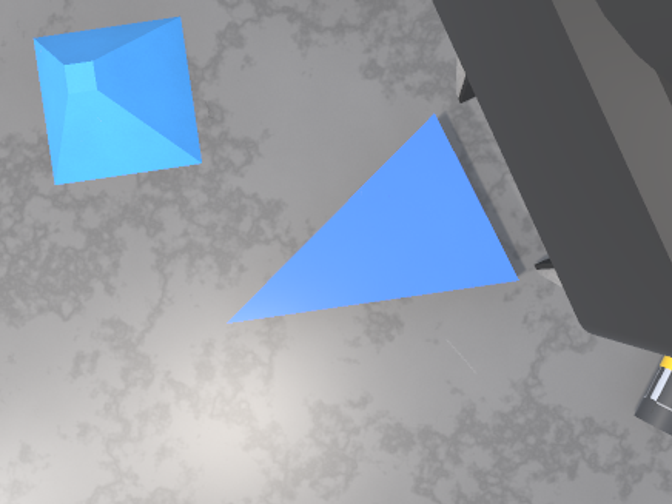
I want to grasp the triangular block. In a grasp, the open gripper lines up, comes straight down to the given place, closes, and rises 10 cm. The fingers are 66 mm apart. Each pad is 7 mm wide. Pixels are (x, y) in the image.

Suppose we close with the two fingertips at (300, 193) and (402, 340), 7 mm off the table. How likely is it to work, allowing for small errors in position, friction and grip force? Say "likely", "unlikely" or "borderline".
likely
